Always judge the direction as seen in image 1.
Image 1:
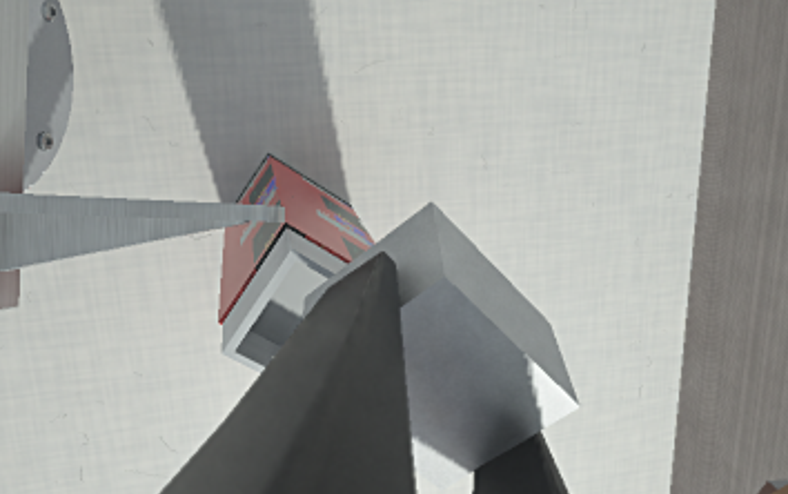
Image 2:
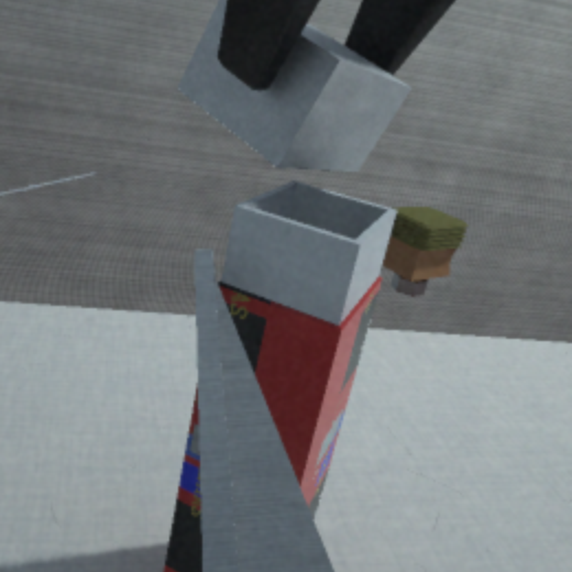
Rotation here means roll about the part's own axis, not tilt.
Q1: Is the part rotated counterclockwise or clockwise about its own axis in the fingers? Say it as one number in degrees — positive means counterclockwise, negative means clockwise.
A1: 2
